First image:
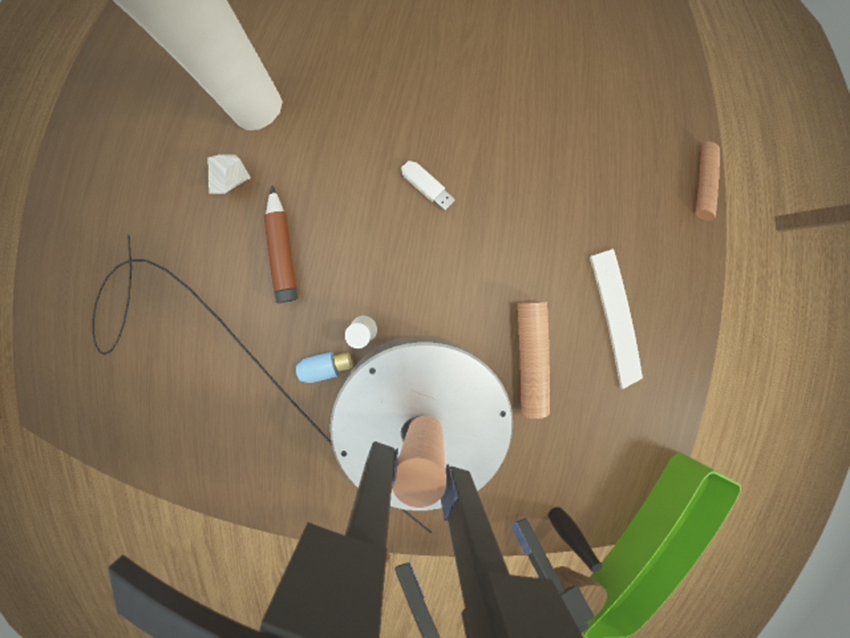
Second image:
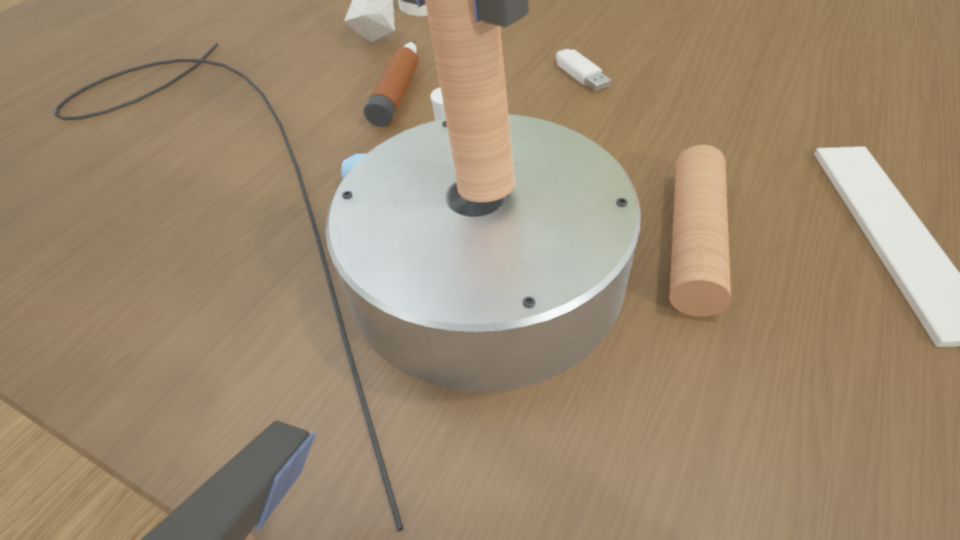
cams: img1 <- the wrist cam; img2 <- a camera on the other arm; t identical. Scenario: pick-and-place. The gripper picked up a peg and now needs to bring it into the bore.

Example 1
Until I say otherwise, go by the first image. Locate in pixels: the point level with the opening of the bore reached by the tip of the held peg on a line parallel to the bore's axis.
(425, 430)
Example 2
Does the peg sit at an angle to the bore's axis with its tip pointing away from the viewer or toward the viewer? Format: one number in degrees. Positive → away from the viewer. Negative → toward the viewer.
9
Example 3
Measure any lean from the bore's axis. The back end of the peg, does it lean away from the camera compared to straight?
No
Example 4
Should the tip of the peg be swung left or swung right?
It should be swung left.
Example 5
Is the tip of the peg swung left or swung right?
It's swung right.
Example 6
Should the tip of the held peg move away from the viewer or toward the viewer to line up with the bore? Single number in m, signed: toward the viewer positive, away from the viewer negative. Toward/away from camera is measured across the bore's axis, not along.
-0.002
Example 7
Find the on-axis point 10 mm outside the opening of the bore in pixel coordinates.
(420, 439)
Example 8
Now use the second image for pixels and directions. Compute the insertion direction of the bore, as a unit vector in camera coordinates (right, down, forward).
[0.05, 0.66, 0.75]
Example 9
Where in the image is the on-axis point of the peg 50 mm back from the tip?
(470, 67)
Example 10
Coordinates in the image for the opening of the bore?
(475, 195)
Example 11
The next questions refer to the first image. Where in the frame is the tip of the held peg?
(425, 432)
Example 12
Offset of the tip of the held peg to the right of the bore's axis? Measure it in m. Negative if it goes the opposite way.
0.005
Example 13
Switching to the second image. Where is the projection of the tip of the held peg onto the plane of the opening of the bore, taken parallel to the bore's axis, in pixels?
(486, 194)
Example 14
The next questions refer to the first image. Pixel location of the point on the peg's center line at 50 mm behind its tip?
(422, 454)
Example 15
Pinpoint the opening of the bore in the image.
(419, 433)
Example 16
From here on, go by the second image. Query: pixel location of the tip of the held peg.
(486, 186)
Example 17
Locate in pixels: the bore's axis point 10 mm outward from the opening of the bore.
(474, 177)
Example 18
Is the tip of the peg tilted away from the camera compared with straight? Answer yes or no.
no
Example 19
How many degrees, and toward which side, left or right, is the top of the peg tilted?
4 degrees, left
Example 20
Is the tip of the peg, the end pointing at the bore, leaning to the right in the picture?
Yes
